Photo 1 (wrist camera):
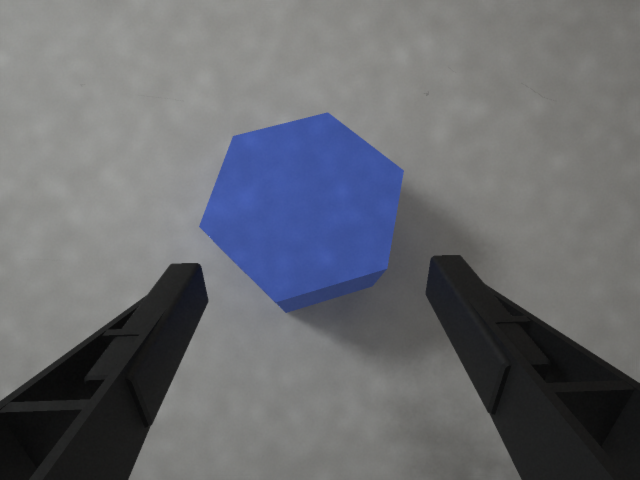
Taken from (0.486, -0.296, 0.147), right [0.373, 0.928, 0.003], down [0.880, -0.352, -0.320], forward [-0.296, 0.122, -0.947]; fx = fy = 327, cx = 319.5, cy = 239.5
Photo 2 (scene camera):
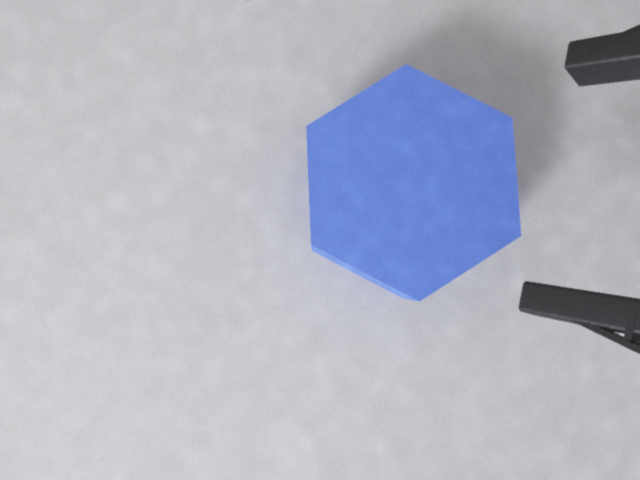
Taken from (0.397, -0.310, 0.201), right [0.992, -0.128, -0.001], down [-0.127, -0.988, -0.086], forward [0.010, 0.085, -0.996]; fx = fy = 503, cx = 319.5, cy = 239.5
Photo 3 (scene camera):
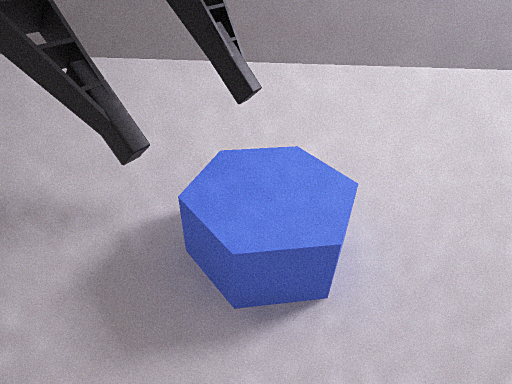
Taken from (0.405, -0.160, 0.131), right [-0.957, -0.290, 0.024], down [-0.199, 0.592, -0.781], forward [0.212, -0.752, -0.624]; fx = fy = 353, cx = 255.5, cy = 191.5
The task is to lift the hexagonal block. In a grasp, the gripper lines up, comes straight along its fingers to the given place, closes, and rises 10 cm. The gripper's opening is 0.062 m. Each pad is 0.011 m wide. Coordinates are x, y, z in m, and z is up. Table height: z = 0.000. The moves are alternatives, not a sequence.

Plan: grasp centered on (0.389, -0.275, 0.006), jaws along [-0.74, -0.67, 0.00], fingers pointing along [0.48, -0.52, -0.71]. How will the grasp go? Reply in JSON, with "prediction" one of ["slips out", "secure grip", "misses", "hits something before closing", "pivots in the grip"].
{"prediction": "hits something before closing"}

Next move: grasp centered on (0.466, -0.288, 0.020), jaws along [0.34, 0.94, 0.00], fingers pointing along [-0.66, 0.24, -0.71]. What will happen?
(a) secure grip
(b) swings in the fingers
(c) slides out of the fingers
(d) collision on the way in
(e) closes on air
c
